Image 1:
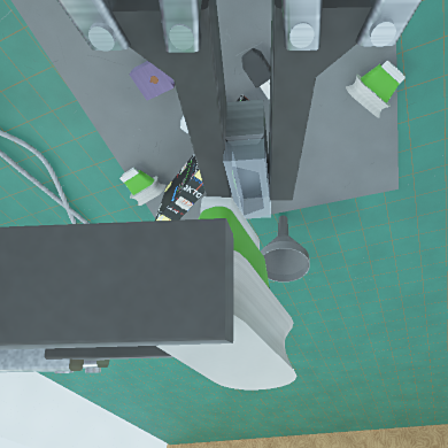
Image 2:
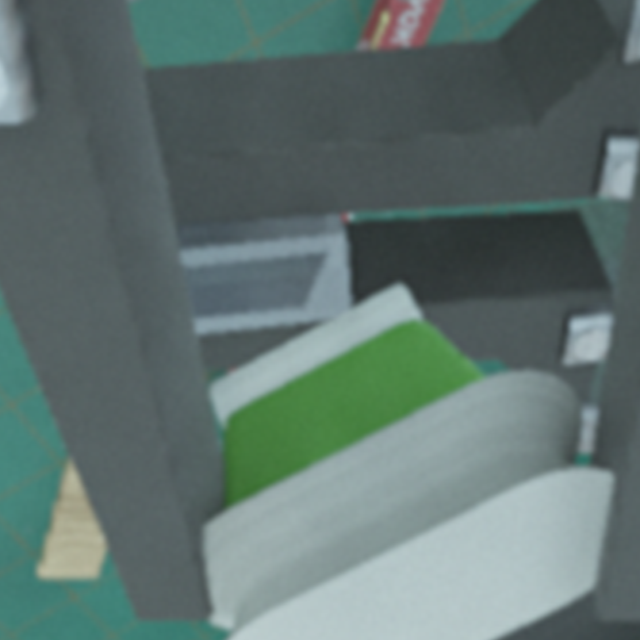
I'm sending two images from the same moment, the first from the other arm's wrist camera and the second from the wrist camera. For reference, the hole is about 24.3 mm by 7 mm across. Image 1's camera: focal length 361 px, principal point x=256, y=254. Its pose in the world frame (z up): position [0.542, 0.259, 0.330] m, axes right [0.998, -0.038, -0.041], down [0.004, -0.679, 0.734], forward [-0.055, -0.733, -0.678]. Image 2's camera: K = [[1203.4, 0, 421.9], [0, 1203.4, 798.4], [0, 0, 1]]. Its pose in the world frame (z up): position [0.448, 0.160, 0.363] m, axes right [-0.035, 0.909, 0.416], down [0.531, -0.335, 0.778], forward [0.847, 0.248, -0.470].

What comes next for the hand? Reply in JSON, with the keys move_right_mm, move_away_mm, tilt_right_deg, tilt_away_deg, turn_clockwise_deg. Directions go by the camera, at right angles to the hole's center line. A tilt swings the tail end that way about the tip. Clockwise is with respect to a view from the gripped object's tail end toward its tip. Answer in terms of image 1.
{"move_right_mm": 3.9, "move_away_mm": 8.4, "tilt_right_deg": 1, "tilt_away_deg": 10, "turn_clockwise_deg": 18}
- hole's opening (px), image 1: x=250, y=192
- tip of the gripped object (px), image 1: x=235, y=222
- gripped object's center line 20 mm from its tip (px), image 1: x=231, y=288
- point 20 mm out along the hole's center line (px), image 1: x=250, y=252
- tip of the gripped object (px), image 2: x=314, y=354
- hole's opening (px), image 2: x=225, y=289
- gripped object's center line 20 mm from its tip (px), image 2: x=372, y=487
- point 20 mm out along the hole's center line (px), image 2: x=238, y=413
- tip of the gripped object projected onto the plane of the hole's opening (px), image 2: x=300, y=260
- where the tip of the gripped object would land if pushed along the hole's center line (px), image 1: x=236, y=173
